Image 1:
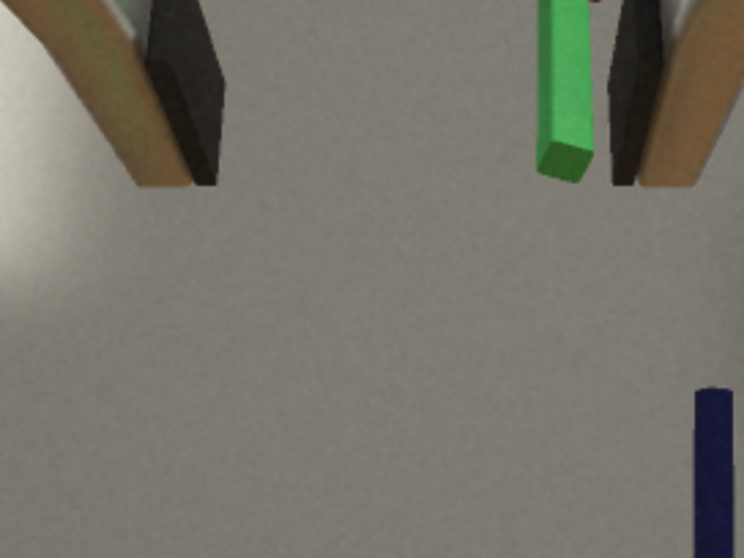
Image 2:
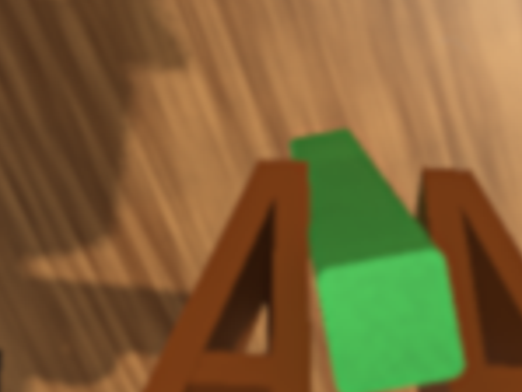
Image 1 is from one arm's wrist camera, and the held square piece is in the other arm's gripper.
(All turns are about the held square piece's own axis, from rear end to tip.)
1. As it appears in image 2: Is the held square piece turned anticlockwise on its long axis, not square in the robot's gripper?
Yes

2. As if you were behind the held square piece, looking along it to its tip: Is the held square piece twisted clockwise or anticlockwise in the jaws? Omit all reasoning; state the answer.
Anticlockwise

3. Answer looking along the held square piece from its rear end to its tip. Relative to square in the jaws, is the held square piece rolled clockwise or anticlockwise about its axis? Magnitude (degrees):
Anticlockwise, 14 degrees
